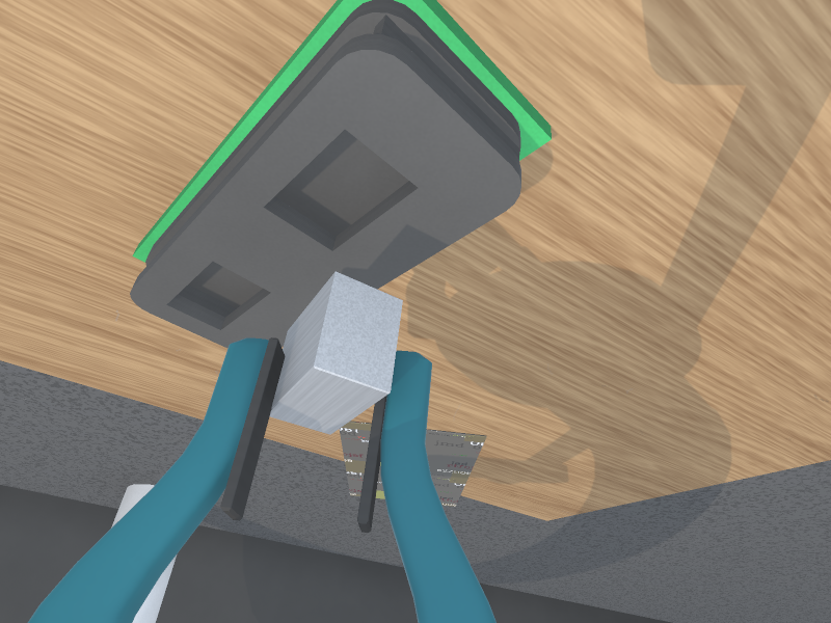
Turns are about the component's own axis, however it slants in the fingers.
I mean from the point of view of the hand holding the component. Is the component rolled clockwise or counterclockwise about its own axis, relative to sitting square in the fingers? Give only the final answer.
Clockwise

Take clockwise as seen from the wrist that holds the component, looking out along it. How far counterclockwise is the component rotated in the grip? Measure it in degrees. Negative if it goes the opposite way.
-31

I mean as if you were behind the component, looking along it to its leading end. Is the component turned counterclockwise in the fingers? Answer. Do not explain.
No

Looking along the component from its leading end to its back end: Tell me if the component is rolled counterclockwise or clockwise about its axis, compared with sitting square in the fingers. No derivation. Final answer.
Counterclockwise
